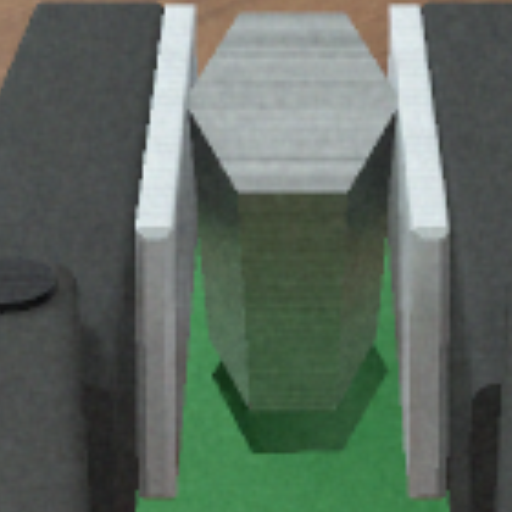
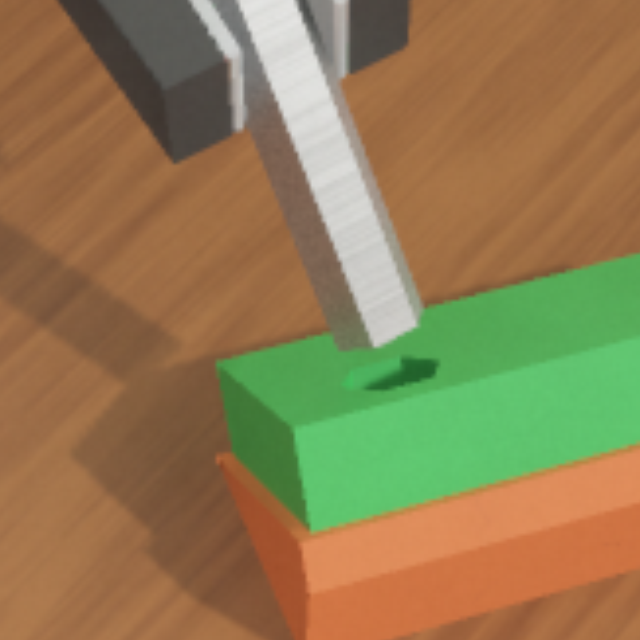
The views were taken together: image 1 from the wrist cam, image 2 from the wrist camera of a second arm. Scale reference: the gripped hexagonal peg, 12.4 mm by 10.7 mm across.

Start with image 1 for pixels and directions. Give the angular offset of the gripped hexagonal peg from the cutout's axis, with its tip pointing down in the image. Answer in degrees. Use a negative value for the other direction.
-1
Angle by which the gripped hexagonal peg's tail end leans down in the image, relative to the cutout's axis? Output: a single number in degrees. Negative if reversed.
1
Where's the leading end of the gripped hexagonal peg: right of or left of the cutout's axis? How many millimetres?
right, 0.9 mm
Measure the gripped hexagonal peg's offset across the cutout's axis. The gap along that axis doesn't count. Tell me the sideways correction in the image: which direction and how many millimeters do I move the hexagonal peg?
Left, 0.9 mm
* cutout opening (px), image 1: (299, 373)
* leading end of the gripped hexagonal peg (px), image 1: (292, 337)
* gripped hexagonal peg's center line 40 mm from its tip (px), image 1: (292, 158)
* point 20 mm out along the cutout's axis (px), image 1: (236, 295)
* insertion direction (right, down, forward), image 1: [0.22, 0.48, 0.85]
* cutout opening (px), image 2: (391, 373)
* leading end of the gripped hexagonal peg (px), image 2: (380, 329)
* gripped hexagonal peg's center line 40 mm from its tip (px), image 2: (262, 24)
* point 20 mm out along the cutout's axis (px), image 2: (369, 219)
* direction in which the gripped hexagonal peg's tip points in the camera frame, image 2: [0.38, 0.79, 0.48]
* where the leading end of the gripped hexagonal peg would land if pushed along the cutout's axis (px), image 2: (387, 376)
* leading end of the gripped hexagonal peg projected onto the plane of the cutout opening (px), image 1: (311, 360)
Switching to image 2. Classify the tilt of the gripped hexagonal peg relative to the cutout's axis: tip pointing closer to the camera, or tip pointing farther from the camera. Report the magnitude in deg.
farther, 3°
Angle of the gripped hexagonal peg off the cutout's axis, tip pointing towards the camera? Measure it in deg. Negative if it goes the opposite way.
-3
